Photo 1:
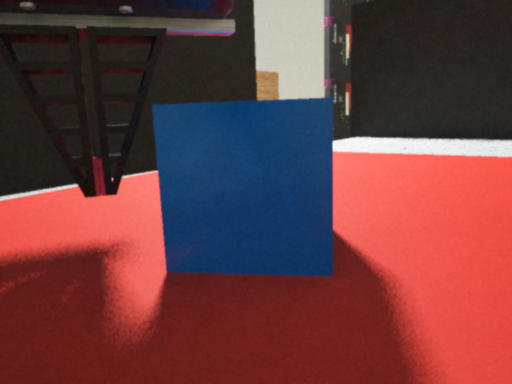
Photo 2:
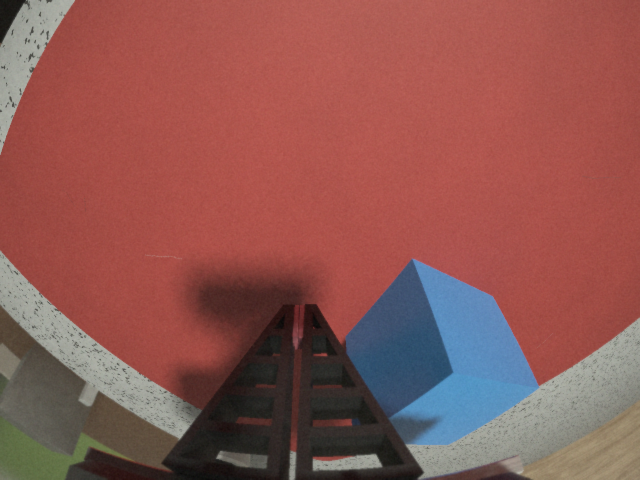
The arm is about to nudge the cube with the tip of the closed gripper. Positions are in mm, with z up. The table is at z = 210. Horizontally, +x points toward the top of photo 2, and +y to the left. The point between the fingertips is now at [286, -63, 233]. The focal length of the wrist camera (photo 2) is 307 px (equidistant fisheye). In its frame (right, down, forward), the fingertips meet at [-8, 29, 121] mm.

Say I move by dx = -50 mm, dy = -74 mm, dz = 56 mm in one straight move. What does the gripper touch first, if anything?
The cube
